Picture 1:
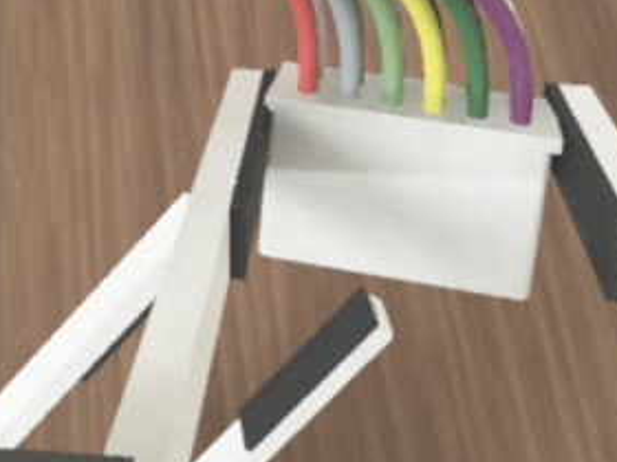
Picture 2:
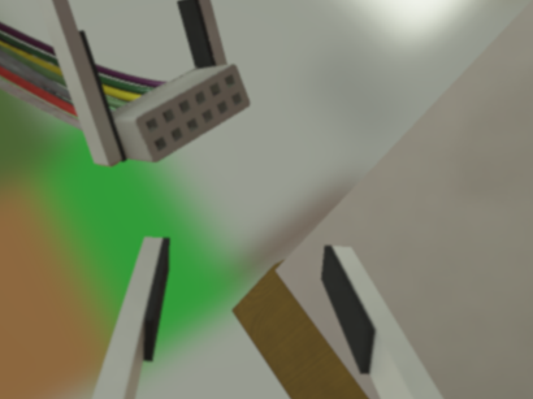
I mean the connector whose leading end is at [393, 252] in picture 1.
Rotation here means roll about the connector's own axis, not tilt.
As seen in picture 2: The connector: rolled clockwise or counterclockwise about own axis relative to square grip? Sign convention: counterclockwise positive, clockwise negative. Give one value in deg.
6
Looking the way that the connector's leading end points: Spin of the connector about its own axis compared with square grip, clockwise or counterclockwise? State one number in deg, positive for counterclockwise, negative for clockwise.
-6
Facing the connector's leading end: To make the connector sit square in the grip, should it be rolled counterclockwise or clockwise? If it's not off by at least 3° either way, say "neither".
clockwise
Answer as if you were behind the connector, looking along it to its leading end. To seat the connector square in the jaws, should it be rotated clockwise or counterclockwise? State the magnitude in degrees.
6° counterclockwise
